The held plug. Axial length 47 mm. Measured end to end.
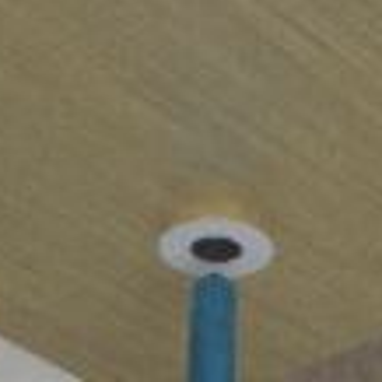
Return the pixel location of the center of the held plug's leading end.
[214, 282]
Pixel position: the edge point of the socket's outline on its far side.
[215, 262]
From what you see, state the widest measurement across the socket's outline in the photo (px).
53
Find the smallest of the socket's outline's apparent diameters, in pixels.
27
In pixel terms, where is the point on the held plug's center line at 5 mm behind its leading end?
[212, 331]
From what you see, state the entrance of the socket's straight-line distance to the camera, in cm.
13.8 cm
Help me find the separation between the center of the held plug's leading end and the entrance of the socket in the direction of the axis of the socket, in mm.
3.3
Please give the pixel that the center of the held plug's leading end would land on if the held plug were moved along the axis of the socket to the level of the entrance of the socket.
[216, 250]
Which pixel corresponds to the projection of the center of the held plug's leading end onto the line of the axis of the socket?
[215, 281]
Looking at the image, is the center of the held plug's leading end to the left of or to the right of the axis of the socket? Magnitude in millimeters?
0.0 mm
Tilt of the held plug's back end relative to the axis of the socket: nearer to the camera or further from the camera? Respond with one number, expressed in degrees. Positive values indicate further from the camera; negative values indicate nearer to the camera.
-0.1
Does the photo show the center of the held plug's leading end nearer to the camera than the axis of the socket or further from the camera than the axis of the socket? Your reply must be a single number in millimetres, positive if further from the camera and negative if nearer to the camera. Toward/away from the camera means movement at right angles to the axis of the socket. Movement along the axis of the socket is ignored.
0.1
